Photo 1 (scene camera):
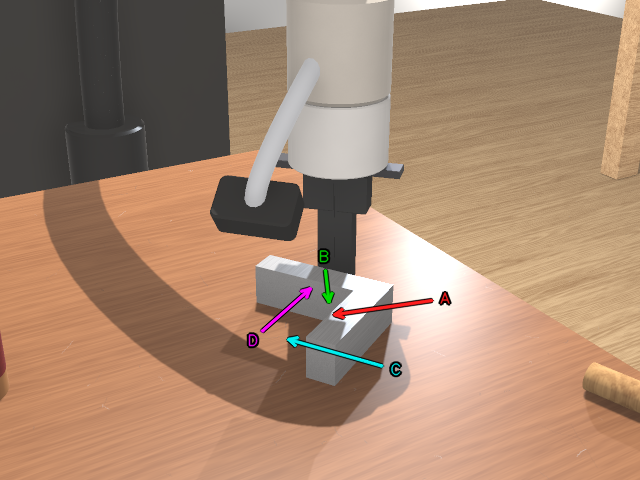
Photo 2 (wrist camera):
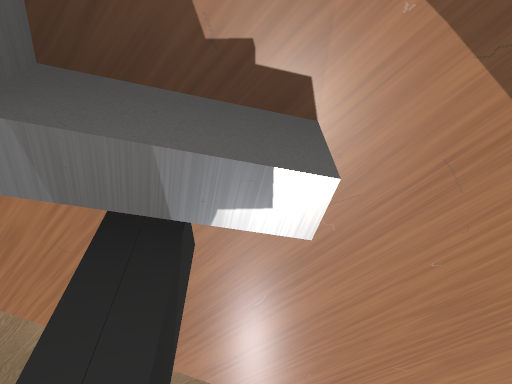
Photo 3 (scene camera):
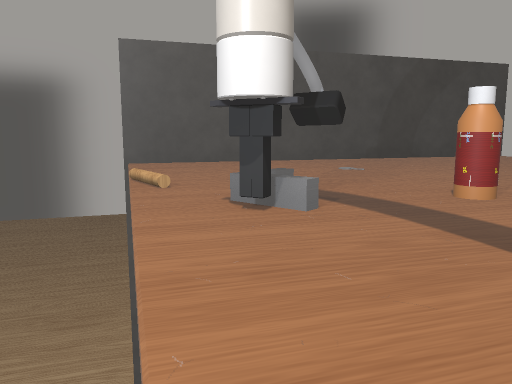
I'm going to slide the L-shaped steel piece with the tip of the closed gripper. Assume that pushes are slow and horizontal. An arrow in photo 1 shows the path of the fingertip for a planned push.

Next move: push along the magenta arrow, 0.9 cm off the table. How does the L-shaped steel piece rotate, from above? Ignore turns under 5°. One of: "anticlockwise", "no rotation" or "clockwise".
clockwise
